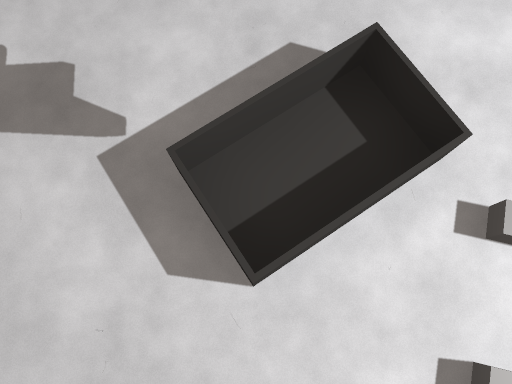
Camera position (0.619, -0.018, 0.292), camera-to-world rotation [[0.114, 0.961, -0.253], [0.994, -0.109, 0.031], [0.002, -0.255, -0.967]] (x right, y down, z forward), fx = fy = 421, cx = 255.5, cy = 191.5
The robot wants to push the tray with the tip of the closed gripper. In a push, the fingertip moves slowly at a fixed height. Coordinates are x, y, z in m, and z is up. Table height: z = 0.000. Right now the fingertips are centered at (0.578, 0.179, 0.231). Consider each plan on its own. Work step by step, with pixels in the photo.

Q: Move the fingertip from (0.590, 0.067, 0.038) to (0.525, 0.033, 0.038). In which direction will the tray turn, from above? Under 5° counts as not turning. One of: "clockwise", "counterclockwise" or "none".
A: Center of mass: (313, 158)
Path: (388, 238) to (317, 143)
Looking along the push, its line passes 0.001 m right of the center of mass.
That leaves almost no lever to turn it.
Answer: none

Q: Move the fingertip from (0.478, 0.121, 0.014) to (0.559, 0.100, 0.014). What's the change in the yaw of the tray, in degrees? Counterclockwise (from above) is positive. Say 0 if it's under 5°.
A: Center of mass: (313, 158)
Path: (421, 83) to (417, 193)
Looking along the push, its line passes 0.073 m left of the center of mass.
Pushing on the left turns it clockwise.
Answer: -30

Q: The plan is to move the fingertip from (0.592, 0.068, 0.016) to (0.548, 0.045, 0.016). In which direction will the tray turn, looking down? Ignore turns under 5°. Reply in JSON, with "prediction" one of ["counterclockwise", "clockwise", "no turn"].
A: Center of mass: (313, 158)
Path: (379, 246) to (334, 185)
Looking along the push, its line passes 0.001 m right of the center of mass.
That leaves almost no lever to turn it.
Answer: {"prediction": "no turn"}
